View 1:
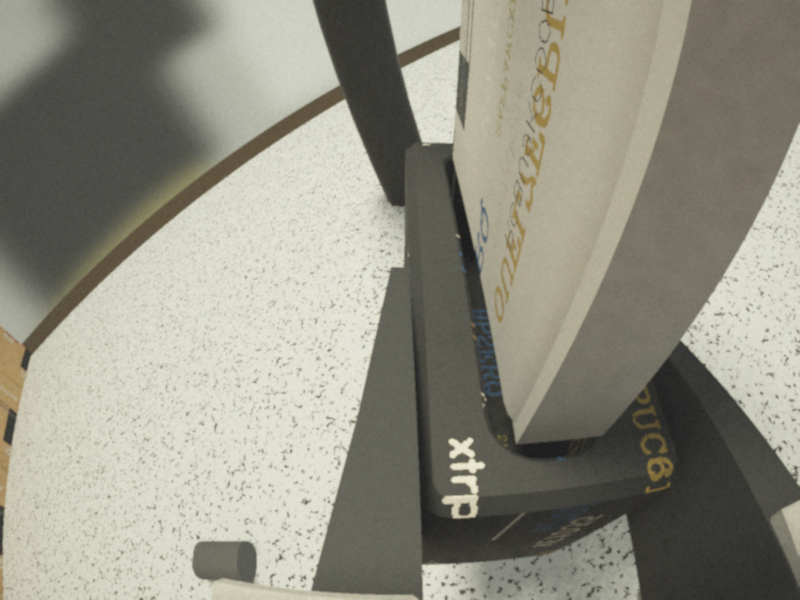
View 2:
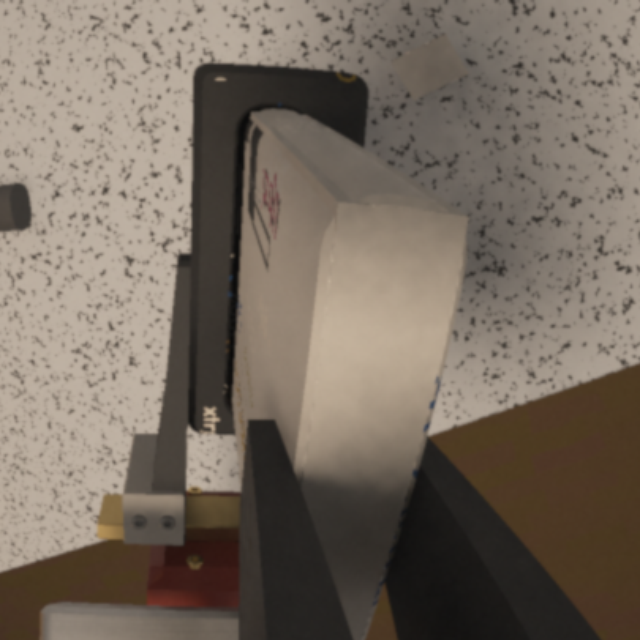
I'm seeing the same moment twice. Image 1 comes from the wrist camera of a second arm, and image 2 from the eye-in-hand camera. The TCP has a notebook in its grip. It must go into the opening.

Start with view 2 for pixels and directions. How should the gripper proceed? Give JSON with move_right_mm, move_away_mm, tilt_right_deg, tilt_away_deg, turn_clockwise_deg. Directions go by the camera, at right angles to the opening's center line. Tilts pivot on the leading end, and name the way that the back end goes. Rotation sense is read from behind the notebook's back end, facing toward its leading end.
{"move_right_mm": -0.8, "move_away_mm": 0.3, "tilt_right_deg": 0, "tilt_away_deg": 0, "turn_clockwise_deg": 0}
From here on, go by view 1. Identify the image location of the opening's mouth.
(503,249)
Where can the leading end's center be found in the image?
(507,240)
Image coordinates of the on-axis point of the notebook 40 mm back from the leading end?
(544,27)
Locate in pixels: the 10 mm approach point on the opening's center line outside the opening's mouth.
(512,206)
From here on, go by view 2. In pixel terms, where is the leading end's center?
(269,276)
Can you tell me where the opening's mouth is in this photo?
(265,275)
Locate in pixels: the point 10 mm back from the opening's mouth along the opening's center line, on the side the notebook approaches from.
(270,289)
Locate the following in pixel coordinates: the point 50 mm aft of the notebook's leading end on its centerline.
(298,373)
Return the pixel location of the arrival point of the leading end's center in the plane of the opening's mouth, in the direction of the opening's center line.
(268,273)
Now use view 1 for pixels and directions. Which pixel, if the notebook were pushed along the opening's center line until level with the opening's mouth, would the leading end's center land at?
(506,247)
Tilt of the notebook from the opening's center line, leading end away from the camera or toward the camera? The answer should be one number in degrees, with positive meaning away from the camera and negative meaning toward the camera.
0
